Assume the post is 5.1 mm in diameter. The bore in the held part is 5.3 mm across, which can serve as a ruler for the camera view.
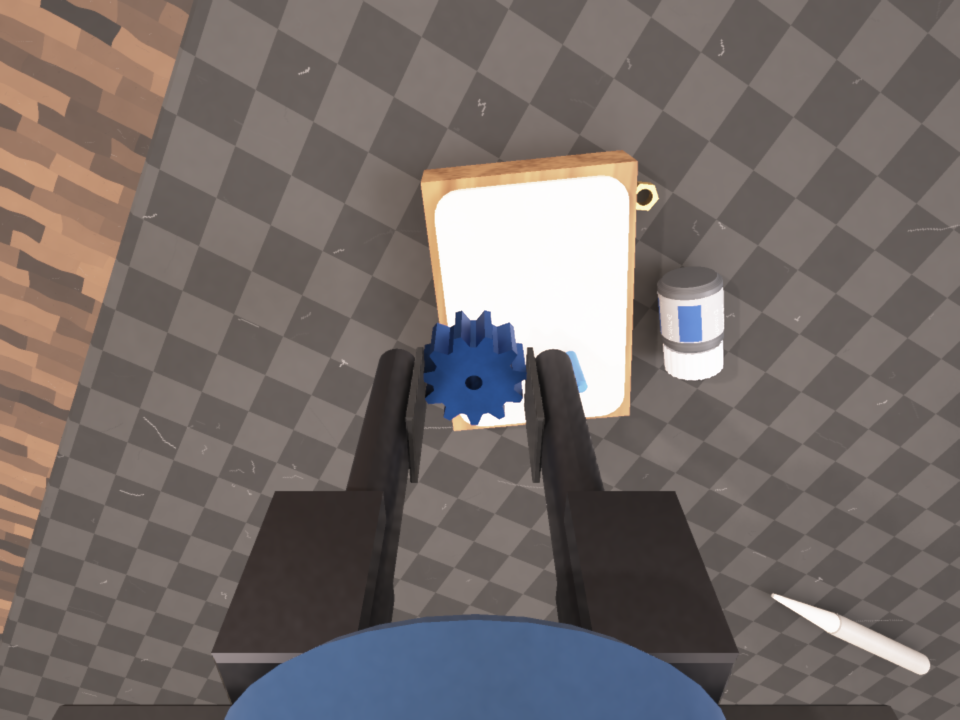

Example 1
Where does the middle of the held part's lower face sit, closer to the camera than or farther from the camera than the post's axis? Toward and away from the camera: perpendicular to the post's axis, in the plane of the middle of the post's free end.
closer
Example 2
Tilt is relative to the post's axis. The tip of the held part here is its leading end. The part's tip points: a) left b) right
b
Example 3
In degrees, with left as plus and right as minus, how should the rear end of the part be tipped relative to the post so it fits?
-1.9°
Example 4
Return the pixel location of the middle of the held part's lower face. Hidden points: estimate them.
(473, 353)
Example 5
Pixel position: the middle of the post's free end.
(581, 388)
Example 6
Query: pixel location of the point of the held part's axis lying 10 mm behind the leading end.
(473, 369)
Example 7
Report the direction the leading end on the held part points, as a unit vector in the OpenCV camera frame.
[0.00, -0.52, 0.85]
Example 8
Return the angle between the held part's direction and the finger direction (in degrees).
0.0
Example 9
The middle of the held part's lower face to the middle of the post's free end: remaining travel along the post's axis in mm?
10 mm
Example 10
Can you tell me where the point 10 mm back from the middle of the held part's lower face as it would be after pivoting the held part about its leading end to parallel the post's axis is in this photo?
(474, 368)
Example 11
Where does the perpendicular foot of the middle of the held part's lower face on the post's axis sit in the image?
(586, 403)
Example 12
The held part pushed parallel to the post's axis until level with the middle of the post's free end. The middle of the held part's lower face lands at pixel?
(473, 339)
